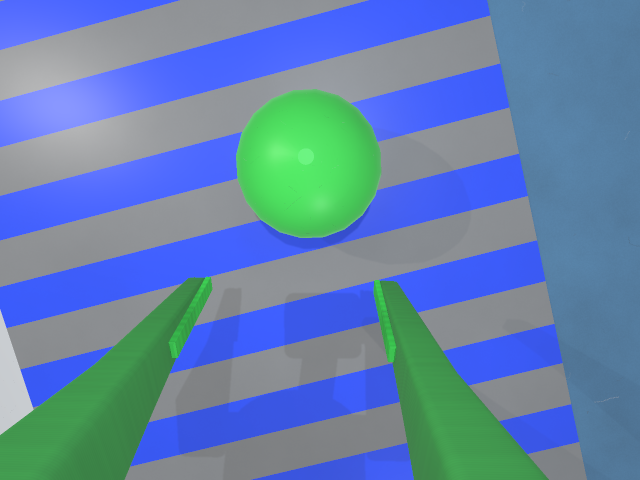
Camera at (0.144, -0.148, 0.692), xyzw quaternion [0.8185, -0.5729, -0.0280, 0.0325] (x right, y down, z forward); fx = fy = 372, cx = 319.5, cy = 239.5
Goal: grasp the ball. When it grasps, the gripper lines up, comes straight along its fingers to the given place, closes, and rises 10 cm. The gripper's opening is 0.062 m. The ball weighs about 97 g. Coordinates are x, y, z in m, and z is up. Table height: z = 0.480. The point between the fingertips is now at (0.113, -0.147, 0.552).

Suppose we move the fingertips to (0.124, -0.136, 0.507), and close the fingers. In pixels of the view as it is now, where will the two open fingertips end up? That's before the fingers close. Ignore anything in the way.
(226, 237) and (349, 239)

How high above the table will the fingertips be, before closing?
0.027 m

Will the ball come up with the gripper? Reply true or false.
false
